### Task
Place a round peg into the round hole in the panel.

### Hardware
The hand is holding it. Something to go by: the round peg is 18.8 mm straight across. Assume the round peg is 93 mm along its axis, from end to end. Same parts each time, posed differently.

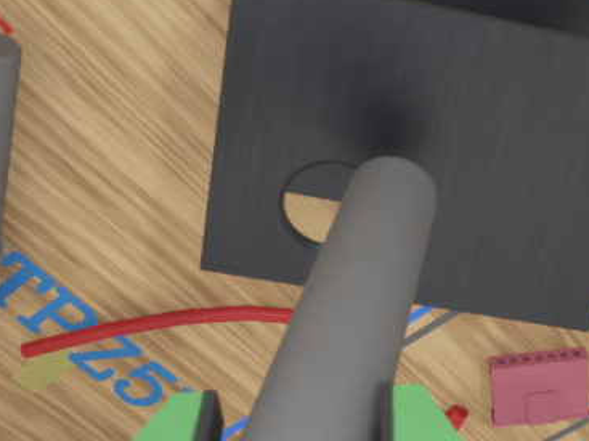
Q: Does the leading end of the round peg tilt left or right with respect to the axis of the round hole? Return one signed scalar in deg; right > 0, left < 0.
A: +10.7

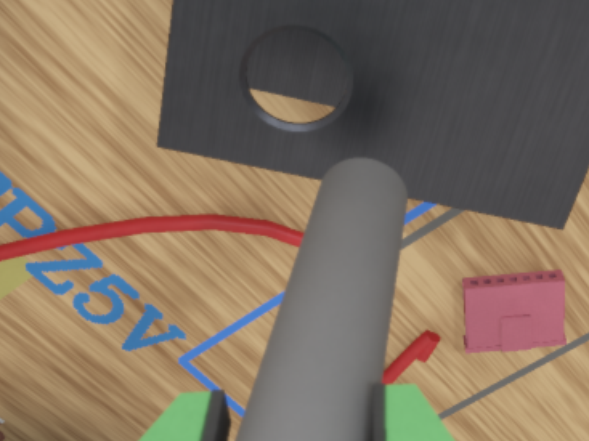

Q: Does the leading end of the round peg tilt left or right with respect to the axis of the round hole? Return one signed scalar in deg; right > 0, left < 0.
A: +6.0

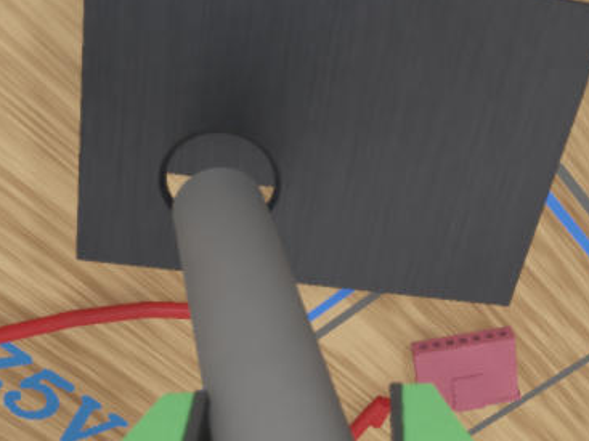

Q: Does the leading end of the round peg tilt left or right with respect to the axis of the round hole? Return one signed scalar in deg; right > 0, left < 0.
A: -11.3

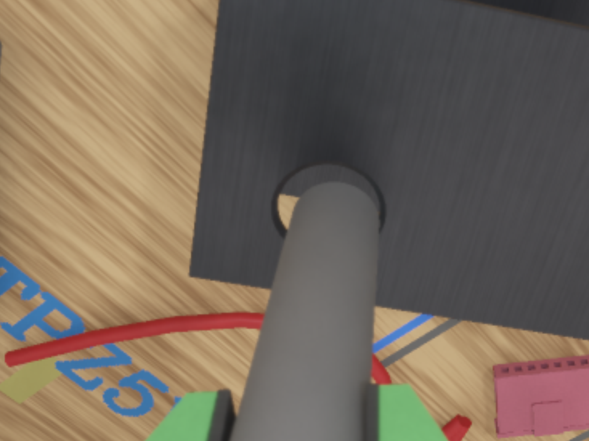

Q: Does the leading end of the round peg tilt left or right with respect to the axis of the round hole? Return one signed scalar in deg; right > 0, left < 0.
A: +2.1

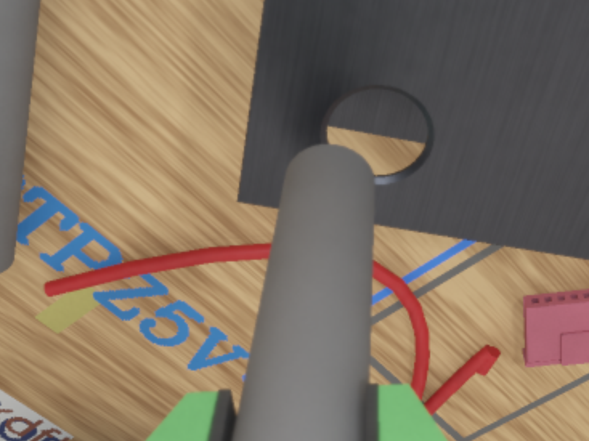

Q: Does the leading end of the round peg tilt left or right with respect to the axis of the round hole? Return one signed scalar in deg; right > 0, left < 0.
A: +1.0

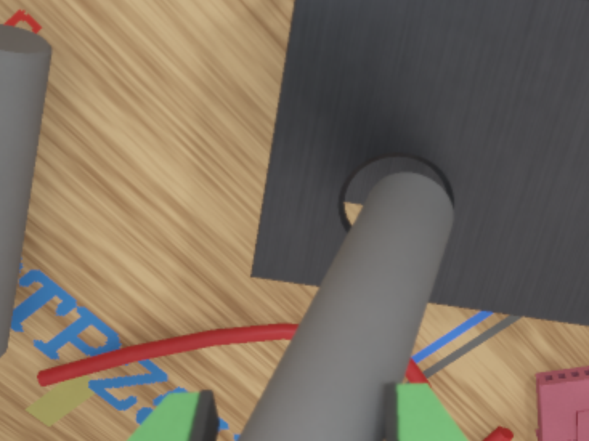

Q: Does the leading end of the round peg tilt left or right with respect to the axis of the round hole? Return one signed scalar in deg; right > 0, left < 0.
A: +15.6

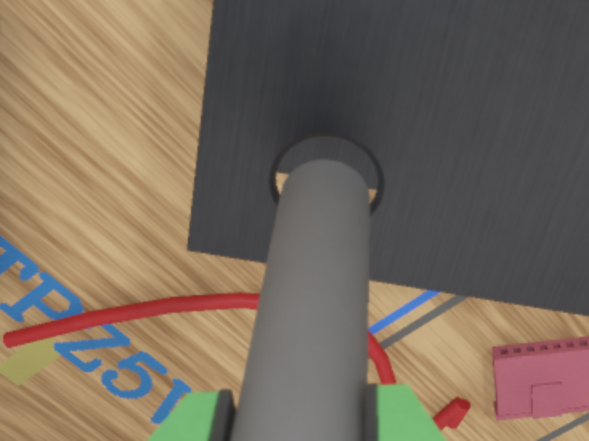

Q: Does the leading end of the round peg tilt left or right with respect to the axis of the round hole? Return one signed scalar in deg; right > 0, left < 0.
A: 0.0

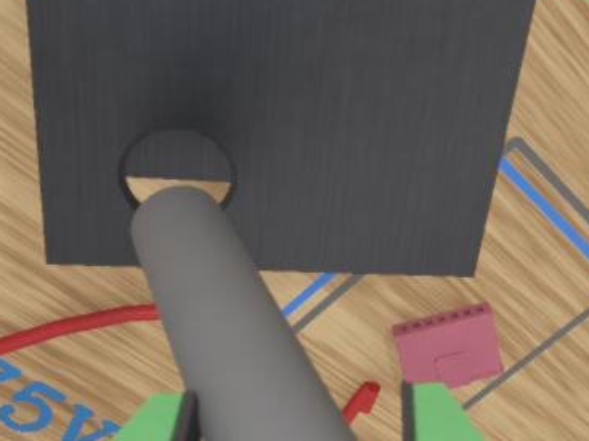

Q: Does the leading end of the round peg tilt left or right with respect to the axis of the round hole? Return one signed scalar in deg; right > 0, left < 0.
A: -15.1
